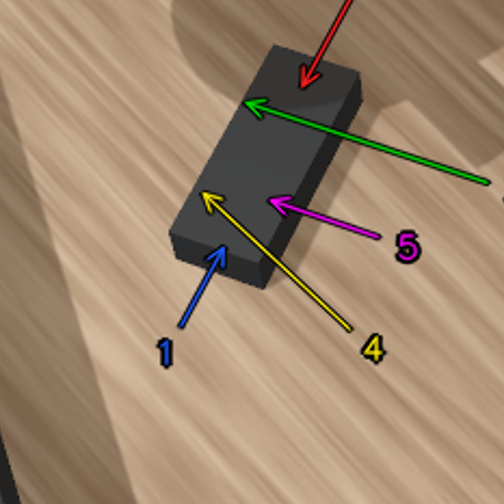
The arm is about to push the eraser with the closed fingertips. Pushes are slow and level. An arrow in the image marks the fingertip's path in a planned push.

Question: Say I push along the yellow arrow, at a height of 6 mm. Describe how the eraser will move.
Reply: It slides, and turns clockwise by about 45° (seen from above).
